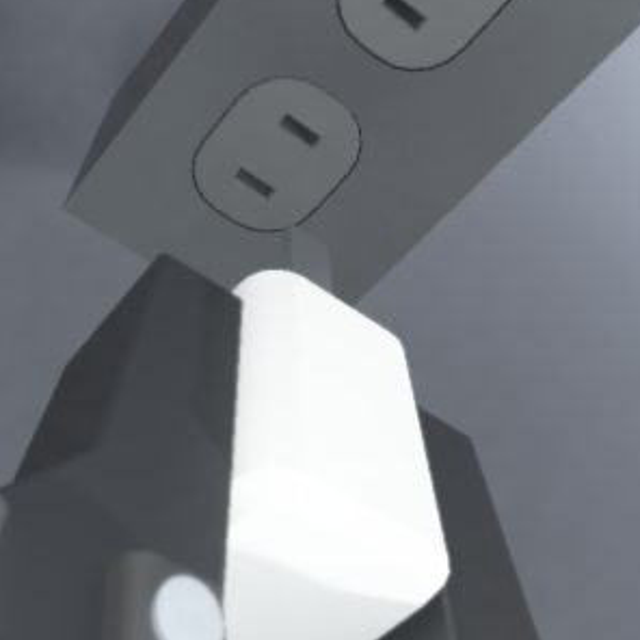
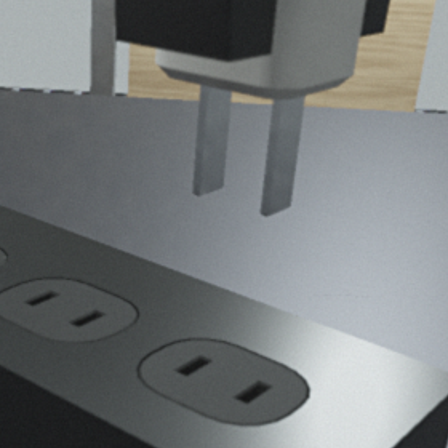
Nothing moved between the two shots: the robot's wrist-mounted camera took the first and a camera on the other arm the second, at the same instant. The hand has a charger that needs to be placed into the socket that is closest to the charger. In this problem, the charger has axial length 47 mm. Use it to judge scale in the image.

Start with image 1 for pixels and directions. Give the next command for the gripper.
It's lined up and straight, so push it straight in.
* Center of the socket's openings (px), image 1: (276, 158)
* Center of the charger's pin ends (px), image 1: (276, 268)
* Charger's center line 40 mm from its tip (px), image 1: (276, 531)
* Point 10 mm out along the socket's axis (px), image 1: (276, 187)
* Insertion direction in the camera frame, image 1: [0.00, -0.46, 0.89]
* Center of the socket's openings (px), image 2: (222, 378)
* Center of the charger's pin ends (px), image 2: (240, 201)
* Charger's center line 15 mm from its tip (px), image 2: (250, 103)
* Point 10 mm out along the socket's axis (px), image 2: (228, 327)
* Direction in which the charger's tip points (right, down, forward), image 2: [-0.05, 0.88, 0.47]
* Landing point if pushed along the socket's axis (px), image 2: (222, 378)
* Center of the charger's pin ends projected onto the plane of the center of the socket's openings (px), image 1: (275, 158)
